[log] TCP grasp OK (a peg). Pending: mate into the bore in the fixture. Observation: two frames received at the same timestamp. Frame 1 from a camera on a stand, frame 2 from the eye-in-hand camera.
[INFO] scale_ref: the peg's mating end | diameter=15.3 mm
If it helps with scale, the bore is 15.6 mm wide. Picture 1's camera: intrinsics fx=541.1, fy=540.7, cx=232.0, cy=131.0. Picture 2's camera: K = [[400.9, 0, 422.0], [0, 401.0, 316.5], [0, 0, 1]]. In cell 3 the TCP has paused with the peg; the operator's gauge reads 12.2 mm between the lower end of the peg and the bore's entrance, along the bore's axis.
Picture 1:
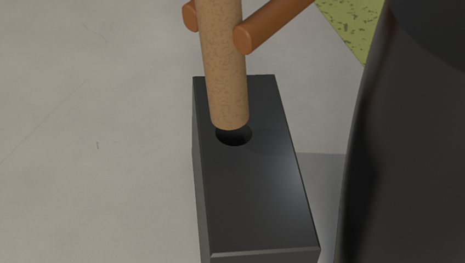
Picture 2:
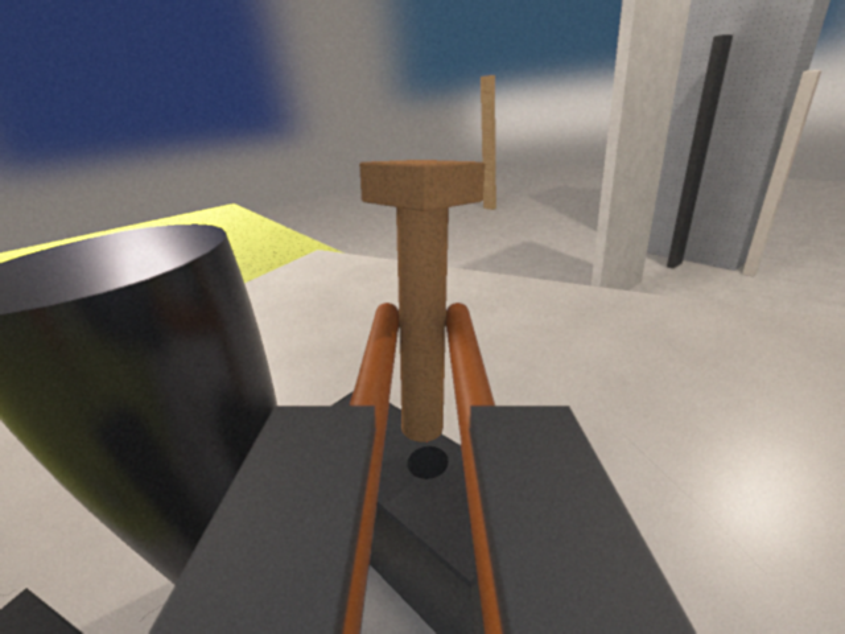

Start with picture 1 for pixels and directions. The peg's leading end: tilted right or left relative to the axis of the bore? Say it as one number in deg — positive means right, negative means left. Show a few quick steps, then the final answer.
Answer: Leading end at x=230, y=117
30 mm back along its center line: x=223, y=57
If it were straight, that would be at x=234, y=57
The difference has a component of 10.9 px left
At about 2.8 px/mm, that's 10.9 / 2.8 = 3.9 mm
Its upper end leans asin(3.9 / 30) = 7° that way, so its leading end points right
Answer: 7
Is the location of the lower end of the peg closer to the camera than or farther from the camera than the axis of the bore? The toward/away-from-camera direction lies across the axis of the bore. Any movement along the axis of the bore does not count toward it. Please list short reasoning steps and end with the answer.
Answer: Picture 1: leading end at x=230, y=117, bore at x=233, y=132
Picture 2: leading end at x=422, y=429, bore at x=427, y=461
Let g be the gap along the axis, d the offset away from picture 1's camera, and s the offset to the right in picture 1
s ≈ -1.9 mm
In picture 1 it looks 5.8 mm out along the axis: 0.71 g + 0.71 d = 5.8
In picture 2 it looks 11.4 mm out along the axis: 0.67 g - 0.63 d - 0.39 s = 11.4
Solving: g = 12.2 mm, d = -4.0 mm
Answer: closer
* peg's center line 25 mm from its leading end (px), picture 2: x=422, y=370
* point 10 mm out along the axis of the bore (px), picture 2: x=425, y=442
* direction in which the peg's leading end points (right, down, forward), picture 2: [0.00, 0.92, 0.40]
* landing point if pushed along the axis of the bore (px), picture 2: x=425, y=453
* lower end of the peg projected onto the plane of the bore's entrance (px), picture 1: x=228, y=139
